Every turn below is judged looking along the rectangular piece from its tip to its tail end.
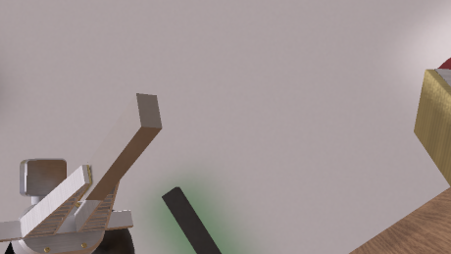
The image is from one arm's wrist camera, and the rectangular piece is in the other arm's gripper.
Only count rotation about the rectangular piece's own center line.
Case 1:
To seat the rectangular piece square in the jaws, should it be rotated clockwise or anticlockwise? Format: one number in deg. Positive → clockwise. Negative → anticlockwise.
-5

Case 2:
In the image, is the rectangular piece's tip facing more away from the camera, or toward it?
toward
